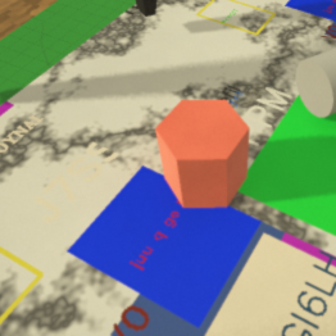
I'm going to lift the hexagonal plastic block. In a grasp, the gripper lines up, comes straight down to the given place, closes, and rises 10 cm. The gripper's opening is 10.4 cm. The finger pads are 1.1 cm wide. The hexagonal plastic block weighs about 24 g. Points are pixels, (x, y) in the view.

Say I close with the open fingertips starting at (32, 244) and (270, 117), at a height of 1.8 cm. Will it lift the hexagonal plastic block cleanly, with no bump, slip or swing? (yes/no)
yes
